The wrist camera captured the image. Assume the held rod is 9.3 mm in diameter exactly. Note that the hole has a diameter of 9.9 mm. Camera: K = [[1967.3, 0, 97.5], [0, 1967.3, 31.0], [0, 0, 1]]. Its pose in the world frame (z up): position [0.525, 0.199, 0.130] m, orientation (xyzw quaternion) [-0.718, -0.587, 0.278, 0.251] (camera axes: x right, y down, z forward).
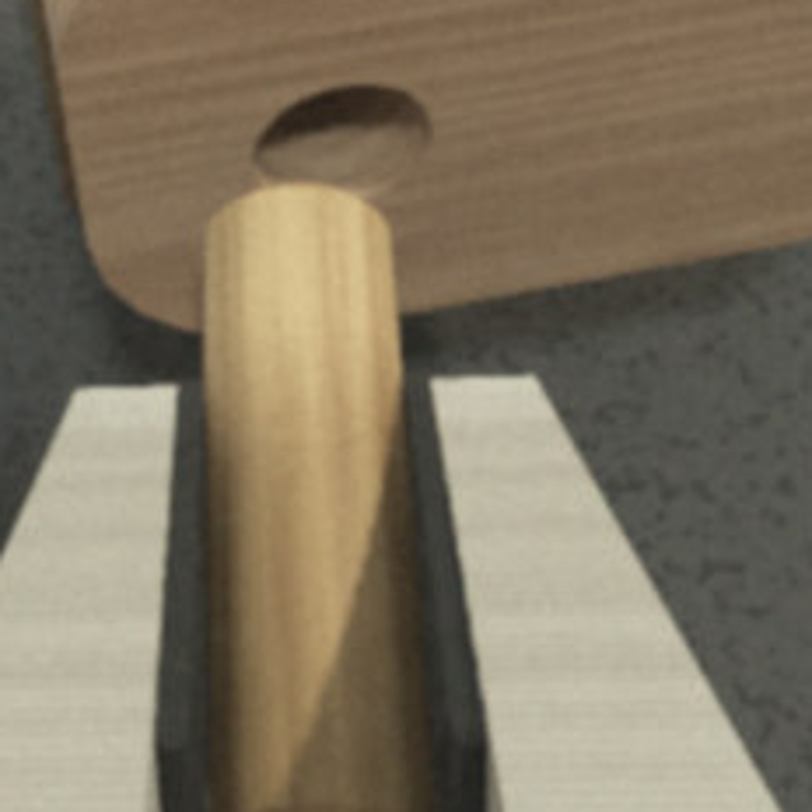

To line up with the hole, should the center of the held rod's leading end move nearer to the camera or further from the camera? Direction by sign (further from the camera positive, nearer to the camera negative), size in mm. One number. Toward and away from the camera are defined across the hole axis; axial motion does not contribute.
2.6
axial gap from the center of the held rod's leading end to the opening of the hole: 6.2 mm
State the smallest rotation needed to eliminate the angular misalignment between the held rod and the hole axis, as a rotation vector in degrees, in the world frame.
[0, -3, 10]
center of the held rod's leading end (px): [295, 225]
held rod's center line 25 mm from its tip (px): [317, 707]
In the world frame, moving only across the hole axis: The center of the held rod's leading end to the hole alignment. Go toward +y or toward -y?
+y
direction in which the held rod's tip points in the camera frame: [0.03, -0.76, 0.65]
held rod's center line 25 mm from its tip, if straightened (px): [423, 685]
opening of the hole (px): [342, 147]
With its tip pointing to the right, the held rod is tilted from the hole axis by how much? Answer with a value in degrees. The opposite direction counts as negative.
11
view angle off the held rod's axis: 55°
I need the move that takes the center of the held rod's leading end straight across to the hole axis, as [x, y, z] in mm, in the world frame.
[0.0, 3.8, -2.0]
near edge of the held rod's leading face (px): [282, 183]
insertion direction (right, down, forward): [-0.14, -0.70, 0.70]
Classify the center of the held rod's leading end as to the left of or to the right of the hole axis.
left
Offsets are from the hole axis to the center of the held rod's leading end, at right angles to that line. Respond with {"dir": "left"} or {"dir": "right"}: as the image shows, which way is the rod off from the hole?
{"dir": "left"}
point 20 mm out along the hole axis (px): [441, 466]
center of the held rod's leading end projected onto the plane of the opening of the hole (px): [270, 135]
